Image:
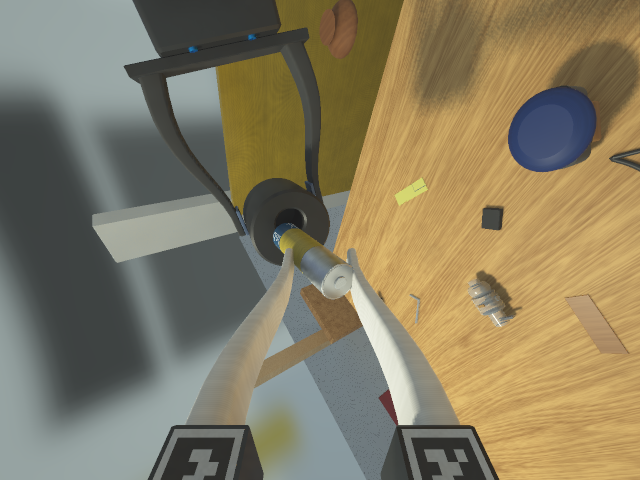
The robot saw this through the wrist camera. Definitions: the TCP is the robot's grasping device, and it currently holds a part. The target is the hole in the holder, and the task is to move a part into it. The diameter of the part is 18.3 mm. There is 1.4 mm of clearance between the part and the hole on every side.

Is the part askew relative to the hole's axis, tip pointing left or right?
Left
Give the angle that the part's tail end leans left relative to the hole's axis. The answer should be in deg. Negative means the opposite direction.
-7
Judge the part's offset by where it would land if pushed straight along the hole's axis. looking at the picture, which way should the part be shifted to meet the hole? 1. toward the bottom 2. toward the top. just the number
2
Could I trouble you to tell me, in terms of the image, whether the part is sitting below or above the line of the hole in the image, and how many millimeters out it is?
Below, 3.8 mm
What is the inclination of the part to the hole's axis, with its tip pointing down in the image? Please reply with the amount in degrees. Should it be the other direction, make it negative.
+1
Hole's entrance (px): [290, 223]
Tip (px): [285, 235]
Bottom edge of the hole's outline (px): [291, 236]
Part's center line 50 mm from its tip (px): [322, 267]
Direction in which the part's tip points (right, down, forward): [-0.48, -0.35, 0.80]
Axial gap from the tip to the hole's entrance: 12.3 mm
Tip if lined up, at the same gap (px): [295, 229]
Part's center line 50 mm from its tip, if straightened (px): [311, 272]
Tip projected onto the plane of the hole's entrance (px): [281, 229]
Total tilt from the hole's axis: 7°
